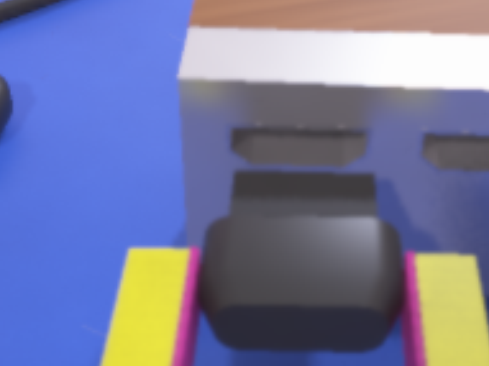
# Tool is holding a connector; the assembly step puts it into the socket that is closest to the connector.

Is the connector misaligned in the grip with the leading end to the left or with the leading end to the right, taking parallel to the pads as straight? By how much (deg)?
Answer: 0°
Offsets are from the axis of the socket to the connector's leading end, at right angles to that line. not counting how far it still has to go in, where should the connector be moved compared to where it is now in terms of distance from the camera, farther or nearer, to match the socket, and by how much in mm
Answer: nearer, 2 mm
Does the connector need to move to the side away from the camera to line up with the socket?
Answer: No
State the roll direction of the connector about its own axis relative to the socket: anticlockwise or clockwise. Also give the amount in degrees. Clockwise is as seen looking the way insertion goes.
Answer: 0°
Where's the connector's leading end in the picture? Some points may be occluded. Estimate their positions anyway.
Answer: (304, 187)
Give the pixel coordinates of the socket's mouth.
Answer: (298, 147)
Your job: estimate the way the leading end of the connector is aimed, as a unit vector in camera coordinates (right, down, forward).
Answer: [0.00, -0.58, 0.82]
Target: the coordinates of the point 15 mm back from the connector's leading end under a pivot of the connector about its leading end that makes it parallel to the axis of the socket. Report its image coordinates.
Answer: (302, 252)
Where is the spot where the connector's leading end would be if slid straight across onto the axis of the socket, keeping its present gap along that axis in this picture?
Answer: (297, 179)
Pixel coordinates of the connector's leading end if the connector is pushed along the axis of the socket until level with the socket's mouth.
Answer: (305, 156)
